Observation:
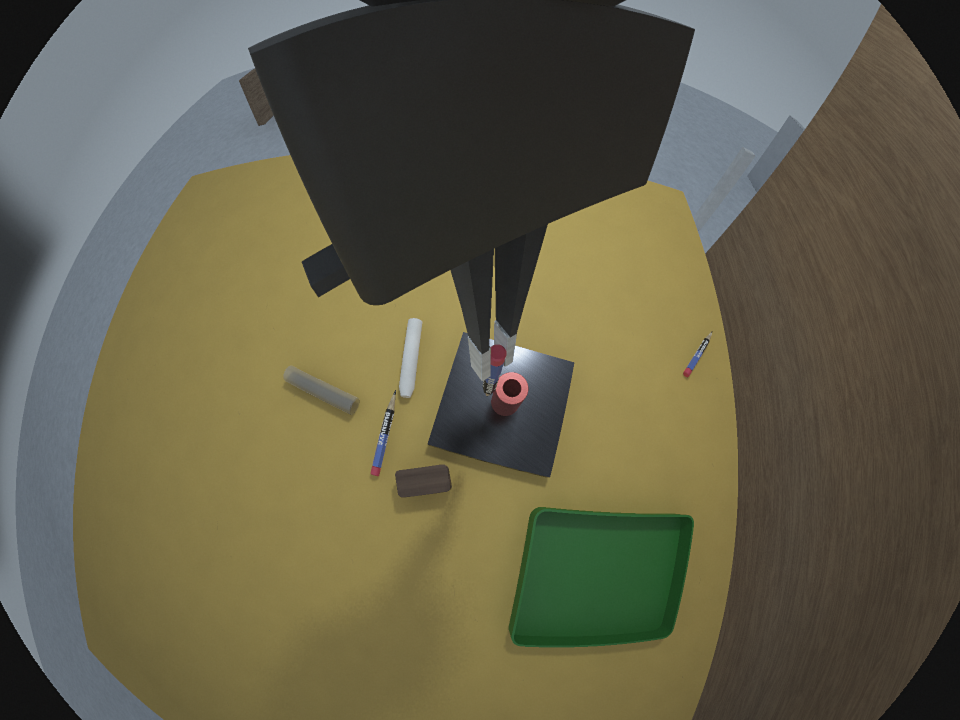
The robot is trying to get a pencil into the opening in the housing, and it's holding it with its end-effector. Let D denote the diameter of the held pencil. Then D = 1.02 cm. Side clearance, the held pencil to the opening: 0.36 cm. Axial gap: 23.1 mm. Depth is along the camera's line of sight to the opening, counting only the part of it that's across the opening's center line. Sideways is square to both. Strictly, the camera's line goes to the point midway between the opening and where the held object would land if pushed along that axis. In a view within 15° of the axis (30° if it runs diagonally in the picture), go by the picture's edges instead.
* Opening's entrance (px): [512, 387]
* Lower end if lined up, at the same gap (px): [515, 380]
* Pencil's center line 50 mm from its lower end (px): [491, 378]
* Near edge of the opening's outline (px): [508, 396]
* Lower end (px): [487, 396]
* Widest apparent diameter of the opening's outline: 19 px
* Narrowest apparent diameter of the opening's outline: 18 px
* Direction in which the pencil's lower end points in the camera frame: [-0.04, 0.34, 0.94]
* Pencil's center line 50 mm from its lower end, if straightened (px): [491, 378]

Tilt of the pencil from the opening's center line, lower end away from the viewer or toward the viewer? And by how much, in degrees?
0°

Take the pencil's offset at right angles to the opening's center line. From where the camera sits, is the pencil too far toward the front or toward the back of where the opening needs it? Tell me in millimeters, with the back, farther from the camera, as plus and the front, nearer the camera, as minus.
-21 mm

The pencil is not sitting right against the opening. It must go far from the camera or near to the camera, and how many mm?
Far from the camera, by 21 mm.
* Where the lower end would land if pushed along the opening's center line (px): [485, 402]
